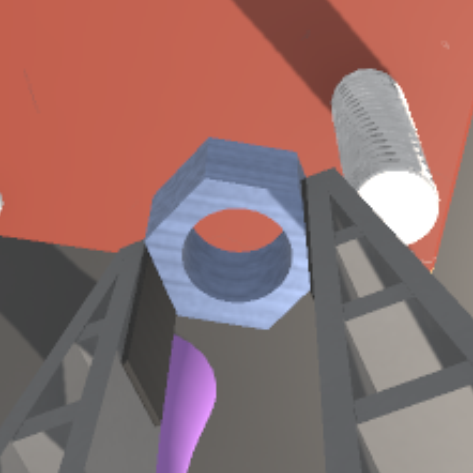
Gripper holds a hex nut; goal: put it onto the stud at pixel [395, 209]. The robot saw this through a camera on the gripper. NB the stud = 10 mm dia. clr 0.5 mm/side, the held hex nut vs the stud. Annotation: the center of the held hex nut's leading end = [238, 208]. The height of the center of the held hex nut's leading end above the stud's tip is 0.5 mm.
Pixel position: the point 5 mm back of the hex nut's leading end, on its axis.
[237, 235]

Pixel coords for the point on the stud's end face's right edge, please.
[439, 204]

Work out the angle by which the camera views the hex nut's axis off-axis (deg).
33°

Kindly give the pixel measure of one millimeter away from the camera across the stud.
8.3

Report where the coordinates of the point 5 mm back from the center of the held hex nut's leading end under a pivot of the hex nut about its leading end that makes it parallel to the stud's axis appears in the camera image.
[237, 234]

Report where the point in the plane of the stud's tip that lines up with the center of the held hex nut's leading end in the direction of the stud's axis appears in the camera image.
[239, 206]

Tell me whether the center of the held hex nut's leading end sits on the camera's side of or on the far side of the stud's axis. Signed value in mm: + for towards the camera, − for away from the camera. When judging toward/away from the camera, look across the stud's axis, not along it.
+2.2

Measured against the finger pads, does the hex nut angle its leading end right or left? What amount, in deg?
right, 1°

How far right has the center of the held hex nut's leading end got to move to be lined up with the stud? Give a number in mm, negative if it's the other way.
+16.6

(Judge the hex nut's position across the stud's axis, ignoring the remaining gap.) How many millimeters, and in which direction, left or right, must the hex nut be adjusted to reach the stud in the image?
16.6 mm, right
